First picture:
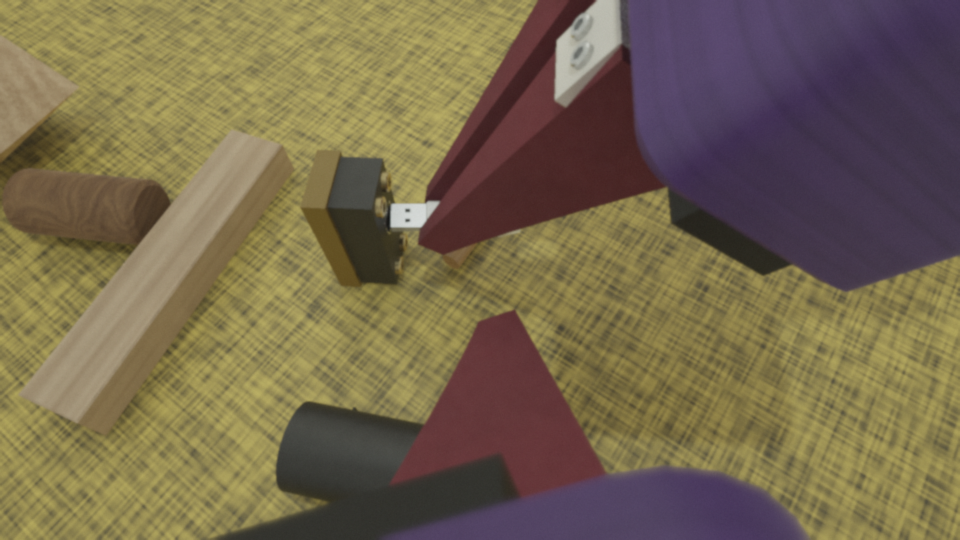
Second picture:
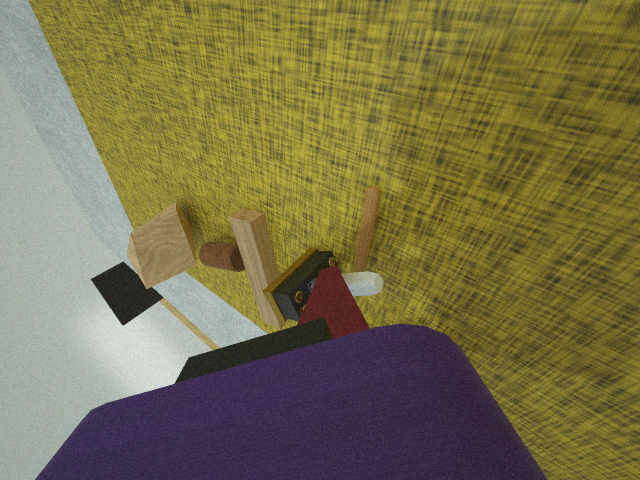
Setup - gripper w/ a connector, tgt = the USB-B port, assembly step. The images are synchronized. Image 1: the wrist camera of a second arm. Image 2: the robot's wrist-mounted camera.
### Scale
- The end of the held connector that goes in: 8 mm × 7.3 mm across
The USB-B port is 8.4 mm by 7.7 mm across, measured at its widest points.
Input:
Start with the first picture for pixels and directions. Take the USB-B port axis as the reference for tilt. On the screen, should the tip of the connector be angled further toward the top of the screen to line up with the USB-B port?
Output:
Yes
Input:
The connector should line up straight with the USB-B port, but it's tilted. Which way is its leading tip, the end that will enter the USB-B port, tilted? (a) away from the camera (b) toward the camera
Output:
b
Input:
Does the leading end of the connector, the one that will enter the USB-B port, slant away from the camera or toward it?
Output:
toward
